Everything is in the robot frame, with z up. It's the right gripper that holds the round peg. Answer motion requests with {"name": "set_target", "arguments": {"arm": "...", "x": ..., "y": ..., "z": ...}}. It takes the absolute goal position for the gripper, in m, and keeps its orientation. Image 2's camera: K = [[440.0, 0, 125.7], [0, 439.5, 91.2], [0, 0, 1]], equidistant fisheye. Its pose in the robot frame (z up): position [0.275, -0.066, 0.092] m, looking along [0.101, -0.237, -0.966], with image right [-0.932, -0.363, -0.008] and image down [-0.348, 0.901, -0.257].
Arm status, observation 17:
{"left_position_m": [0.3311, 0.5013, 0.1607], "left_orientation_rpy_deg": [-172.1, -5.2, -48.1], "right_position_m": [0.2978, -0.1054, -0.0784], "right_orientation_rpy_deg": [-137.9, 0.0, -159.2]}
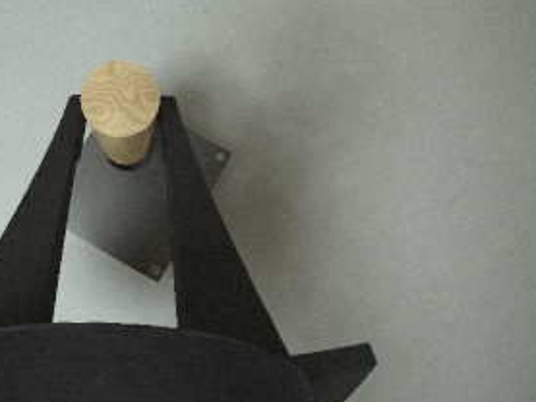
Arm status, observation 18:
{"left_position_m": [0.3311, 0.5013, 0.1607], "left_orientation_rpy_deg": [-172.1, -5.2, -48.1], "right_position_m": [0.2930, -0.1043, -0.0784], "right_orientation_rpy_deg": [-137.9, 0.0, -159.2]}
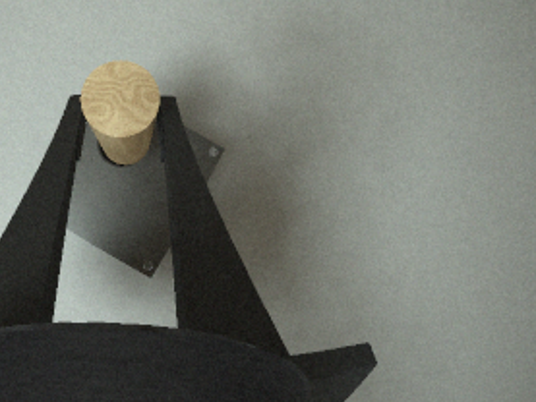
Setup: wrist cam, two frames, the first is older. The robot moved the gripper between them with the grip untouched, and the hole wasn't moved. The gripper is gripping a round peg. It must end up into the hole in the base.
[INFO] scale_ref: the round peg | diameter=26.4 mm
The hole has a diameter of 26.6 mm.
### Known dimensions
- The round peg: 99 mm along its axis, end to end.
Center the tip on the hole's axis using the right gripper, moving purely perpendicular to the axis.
{"name": "set_target", "arguments": {"arm": "right", "x": 0.2957, "y": -0.1040, "z": -0.0784}}
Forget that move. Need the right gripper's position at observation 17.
[0.2978, -0.1054, -0.0784]
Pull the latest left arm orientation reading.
[-172.1, -5.2, -48.1]
